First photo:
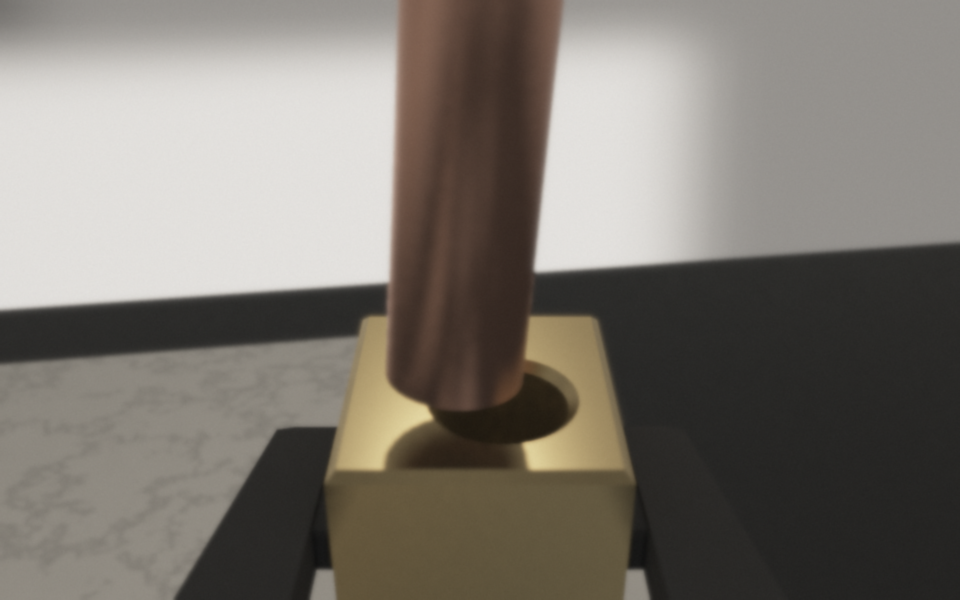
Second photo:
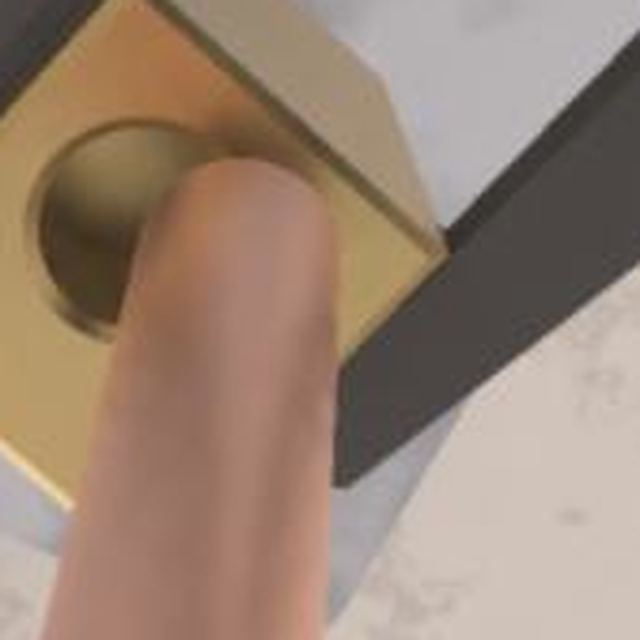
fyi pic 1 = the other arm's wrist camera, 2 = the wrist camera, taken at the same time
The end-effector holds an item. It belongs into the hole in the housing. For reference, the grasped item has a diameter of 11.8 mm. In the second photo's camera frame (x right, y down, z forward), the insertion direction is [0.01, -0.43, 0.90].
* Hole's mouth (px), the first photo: [502, 397]
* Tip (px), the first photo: [454, 373]
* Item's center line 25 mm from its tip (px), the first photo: [475, 80]
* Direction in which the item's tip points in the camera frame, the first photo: [-0.07, 0.90, 0.43]
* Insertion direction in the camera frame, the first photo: [0.00, 0.88, 0.47]
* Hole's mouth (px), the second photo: [140, 234]
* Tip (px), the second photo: [239, 259]
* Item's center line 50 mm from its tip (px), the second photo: [195, 558]
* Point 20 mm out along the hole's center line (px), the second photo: [149, 335]
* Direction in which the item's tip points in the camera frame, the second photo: [0.10, -0.42, 0.90]
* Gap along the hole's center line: 5 mm
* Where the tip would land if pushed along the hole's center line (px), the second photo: [235, 235]
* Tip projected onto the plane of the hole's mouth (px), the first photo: [455, 421]
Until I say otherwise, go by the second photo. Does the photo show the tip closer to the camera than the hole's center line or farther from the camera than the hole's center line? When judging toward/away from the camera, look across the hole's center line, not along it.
Farther
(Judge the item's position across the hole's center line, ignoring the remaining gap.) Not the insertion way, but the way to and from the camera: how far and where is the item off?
1 mm too far from the camera
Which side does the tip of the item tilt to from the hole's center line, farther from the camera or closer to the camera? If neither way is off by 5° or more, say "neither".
neither
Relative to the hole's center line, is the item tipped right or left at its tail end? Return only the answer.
Left
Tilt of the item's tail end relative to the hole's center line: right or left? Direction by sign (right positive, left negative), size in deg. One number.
-5.0
